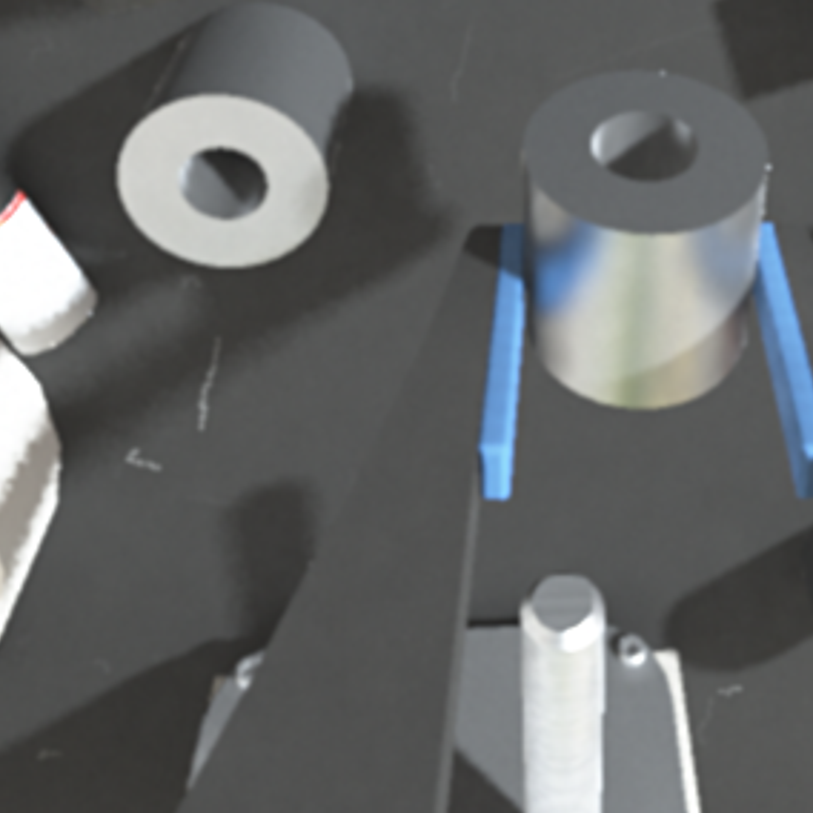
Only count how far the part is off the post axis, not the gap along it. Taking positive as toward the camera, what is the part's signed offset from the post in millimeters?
-3.4 mm
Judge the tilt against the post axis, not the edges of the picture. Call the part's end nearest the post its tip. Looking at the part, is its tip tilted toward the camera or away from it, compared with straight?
away
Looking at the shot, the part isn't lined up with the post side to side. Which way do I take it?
Left
